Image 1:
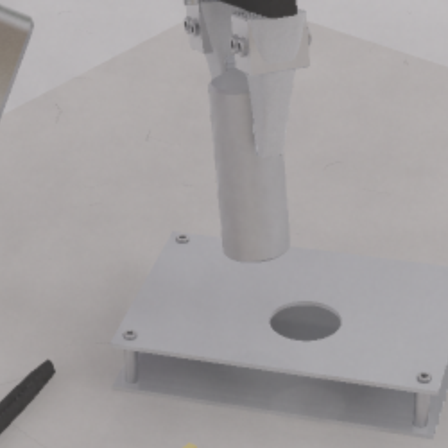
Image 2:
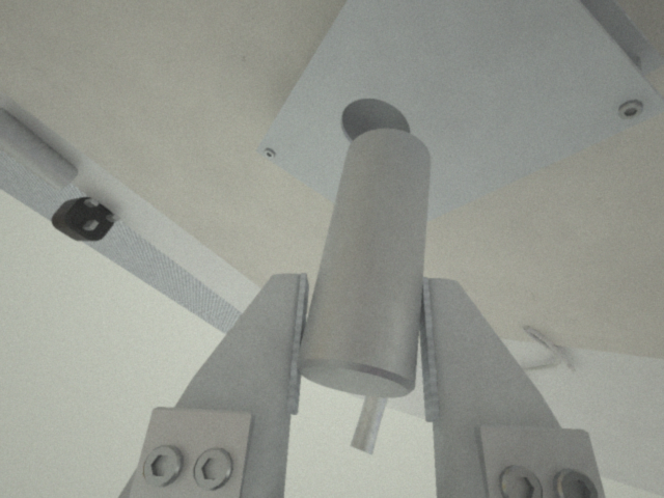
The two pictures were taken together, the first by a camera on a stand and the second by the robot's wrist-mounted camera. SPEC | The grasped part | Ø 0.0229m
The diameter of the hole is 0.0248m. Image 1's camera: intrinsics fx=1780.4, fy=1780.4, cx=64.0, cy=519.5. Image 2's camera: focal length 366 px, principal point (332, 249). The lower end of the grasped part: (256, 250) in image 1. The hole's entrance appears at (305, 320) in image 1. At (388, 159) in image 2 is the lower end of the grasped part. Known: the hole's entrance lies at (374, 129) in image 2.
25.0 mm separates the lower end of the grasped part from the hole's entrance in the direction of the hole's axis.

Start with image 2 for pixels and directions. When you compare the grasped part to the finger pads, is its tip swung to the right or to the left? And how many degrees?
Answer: Right, 8°
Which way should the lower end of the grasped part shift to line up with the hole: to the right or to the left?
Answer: Left
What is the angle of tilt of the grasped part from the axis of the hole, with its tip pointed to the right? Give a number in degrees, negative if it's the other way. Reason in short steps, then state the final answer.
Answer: Tip at (388, 159)
50 mm back along its center line: (360, 335)
If it were straight, that would be at (322, 328)
The difference has a component of 36.6 px to the right
At about 4.82 px/mm, that's 36.6 / 4.82 = 7.6 mm
Its back end leans asin(7.6 / 50) = 9° that way, so its tip points to the left
Answer: -9
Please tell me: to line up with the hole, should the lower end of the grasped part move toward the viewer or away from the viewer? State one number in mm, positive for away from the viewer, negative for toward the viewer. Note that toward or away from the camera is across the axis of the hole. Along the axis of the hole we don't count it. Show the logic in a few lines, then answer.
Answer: Image 2: tip at (388, 159), hole at (374, 129)
Image 1: tip at (256, 250), hole at (305, 320)
Let g be the gap along the axis, d the offset away from image 2's camera, and s the offset to the right in image 2
s ≈ 7.3 mm
In image 2 it looks 5.6 mm out along the axis: 0.7 g + 0.71 d - 0.03 s = 5.6
In image 1 it looks -17.2 mm across the axis (right is positive): 0.99 d - 0.14 s = -17.2
Solving: g = 24.9 mm, d = -16.3 mm
Answer: 16.3
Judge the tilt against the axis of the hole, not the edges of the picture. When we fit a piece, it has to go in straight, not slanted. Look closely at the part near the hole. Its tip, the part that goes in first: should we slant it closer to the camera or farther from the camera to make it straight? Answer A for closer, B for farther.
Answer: A
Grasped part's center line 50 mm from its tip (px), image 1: (245, 108)
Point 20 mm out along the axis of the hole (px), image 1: (307, 271)
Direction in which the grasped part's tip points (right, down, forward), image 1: [0.13, 0.85, 0.51]
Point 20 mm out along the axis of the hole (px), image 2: (356, 172)
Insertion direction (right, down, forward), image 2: [0.35, -0.82, 0.45]
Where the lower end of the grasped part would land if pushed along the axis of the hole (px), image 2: (410, 100)
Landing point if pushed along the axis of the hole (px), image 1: (256, 312)
